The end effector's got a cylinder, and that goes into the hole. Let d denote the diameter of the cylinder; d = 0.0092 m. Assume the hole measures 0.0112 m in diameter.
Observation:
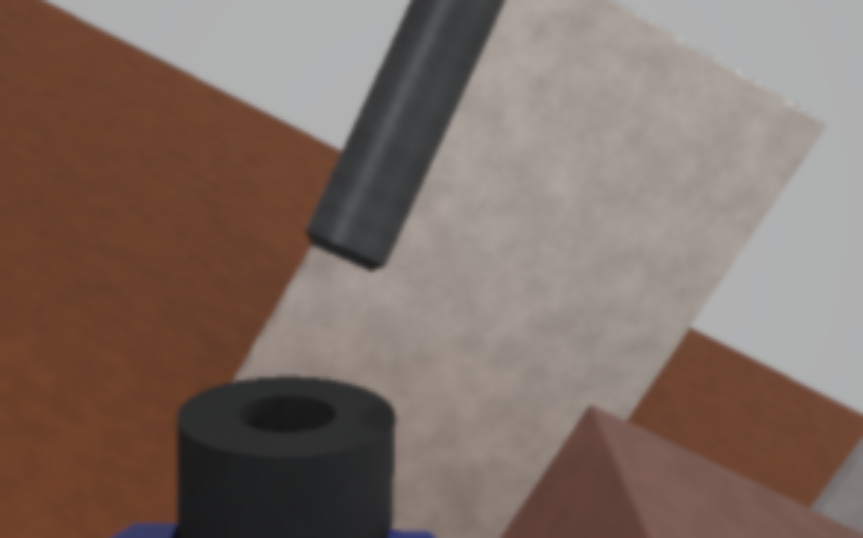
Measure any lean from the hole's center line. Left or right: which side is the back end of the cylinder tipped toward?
Right
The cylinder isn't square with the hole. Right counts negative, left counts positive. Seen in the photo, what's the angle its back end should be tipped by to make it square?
24°
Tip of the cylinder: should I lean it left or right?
Right.
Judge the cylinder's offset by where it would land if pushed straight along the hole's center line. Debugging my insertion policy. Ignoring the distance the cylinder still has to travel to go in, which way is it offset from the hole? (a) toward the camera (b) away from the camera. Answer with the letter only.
a
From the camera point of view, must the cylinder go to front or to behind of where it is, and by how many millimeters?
To behind, 8 mm
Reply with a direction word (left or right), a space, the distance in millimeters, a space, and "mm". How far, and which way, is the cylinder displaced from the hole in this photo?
right 6 mm
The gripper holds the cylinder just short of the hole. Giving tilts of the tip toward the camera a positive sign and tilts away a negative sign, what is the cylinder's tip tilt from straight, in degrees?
+15°
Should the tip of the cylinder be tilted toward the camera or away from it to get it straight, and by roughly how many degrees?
Away from the camera, 15°
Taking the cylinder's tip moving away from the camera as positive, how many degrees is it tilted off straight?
-15°
